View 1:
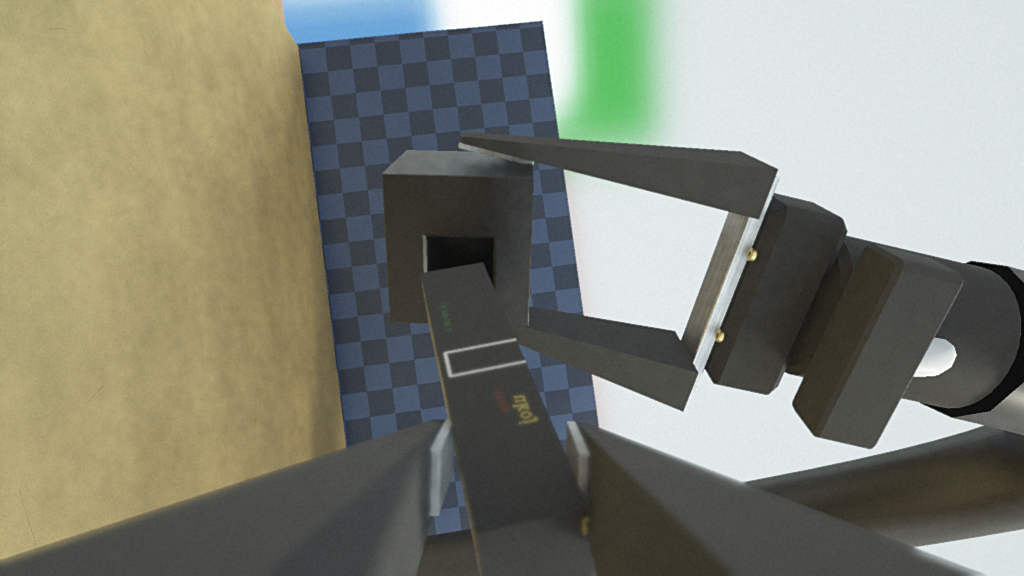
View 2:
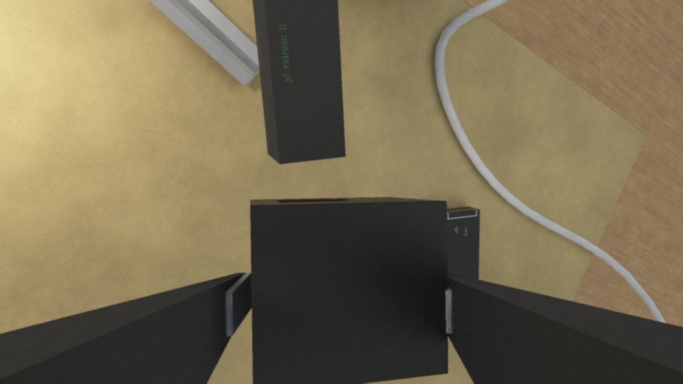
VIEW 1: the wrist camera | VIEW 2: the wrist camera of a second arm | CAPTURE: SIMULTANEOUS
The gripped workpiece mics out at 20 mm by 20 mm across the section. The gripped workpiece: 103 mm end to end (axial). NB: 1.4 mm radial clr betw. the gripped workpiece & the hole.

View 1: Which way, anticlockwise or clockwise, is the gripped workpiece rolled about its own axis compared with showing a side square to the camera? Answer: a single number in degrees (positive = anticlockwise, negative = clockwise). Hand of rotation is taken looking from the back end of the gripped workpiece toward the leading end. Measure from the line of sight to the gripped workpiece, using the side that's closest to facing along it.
-8
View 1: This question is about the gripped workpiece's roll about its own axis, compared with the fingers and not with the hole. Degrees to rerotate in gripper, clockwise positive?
+6°
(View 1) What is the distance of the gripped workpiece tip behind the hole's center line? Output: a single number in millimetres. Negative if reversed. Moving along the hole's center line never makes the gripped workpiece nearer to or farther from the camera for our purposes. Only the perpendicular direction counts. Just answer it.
4
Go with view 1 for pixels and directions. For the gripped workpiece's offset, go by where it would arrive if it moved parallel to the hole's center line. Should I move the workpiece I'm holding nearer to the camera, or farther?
I should move it nearer.
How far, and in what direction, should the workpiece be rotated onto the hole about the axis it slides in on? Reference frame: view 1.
7 degrees clockwise
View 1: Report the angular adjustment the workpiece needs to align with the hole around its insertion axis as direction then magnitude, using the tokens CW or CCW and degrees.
CW 7
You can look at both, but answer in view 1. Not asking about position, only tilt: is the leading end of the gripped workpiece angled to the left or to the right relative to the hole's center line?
Left
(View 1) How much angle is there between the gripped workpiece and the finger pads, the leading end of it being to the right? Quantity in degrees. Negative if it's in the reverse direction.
-13
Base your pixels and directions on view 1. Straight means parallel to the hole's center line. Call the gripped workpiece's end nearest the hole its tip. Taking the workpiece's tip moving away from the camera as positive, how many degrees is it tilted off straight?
-2°
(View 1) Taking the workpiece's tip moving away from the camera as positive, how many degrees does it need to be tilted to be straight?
2°
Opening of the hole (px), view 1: (460, 269)
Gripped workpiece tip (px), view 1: (455, 295)
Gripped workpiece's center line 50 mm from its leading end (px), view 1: (483, 386)
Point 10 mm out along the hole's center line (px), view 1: (457, 280)
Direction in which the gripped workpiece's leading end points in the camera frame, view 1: [-0.22, -0.45, 0.87]
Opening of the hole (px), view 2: (317, 200)
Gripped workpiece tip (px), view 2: (304, 155)
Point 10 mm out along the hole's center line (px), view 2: (316, 168)
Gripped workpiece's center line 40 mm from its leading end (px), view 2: (294, 18)
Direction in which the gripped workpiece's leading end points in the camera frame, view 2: [0.05, 0.96, 0.26]
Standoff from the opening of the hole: 14 mm
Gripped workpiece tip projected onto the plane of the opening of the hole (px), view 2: (305, 200)
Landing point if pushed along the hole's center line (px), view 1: (459, 279)
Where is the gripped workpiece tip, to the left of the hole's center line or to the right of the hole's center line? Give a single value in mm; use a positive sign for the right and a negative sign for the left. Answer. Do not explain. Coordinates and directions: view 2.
-4
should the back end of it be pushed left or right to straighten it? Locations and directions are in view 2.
right
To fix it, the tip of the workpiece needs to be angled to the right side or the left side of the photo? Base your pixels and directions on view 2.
It needs to be angled to the left side.
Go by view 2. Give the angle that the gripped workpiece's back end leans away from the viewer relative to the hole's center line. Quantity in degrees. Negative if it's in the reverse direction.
-14
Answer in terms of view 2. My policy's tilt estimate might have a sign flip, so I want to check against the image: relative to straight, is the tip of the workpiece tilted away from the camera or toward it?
The tip is tilted away from the camera.
